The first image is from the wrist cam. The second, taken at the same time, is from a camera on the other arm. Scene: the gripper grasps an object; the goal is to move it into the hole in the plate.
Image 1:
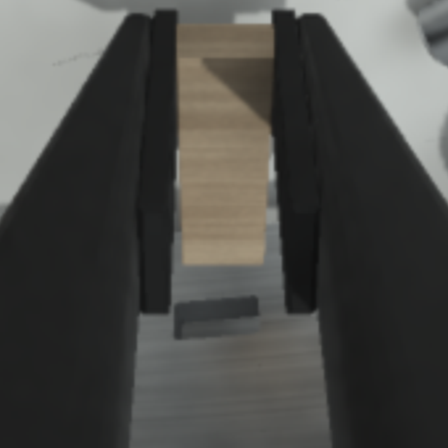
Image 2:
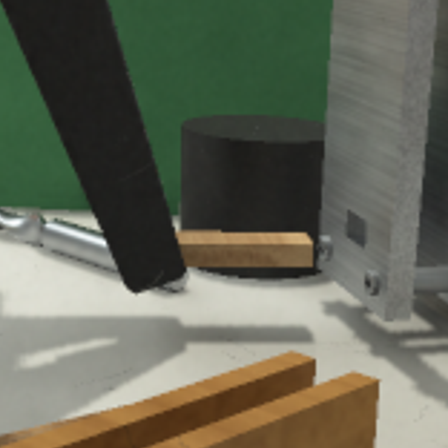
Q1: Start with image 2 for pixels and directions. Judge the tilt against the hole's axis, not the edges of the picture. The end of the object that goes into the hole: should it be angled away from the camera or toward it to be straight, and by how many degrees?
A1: Away from the camera, 9°
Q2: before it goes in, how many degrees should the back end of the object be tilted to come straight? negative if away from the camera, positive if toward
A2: +9°
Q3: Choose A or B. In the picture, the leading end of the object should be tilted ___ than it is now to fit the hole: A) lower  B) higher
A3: B
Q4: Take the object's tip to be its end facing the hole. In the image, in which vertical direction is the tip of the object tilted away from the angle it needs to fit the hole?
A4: Down
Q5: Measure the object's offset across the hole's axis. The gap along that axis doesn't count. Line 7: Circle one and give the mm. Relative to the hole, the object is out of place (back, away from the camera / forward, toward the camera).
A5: Back, away from the camera, 3 mm
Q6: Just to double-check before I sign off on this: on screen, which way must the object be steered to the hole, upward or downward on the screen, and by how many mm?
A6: Upward, 4 mm
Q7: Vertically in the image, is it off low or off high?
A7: Low
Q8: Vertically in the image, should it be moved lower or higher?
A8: Higher
